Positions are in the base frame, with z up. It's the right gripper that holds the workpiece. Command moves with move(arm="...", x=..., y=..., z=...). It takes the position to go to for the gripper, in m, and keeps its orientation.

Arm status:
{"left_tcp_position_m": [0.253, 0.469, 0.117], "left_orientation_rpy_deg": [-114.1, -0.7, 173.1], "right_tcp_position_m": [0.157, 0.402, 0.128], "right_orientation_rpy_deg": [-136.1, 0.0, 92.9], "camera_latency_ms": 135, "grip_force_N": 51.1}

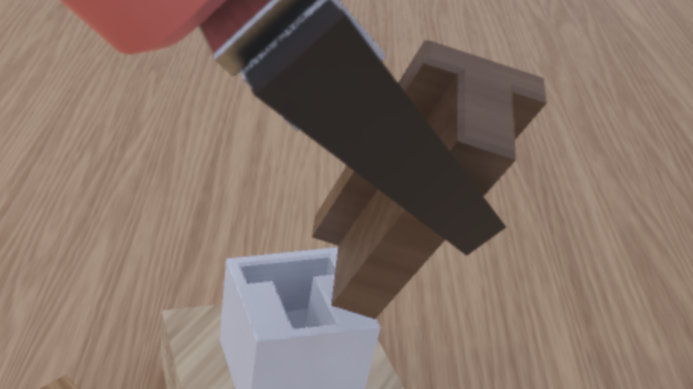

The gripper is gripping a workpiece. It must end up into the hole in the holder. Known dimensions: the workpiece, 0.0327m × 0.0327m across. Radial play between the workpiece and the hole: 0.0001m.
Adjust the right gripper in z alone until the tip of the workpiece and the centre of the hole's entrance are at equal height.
move(arm="right", x=0.157, y=0.402, z=0.114)
